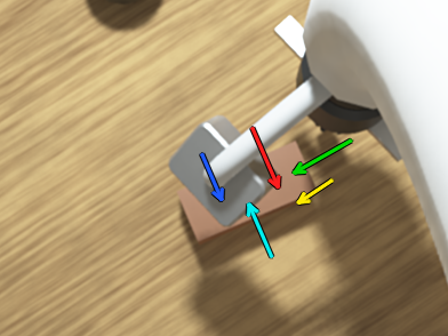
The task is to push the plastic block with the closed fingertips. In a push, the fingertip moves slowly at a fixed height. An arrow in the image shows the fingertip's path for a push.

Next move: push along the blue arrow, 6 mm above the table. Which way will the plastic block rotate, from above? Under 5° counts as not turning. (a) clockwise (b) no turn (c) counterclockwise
c
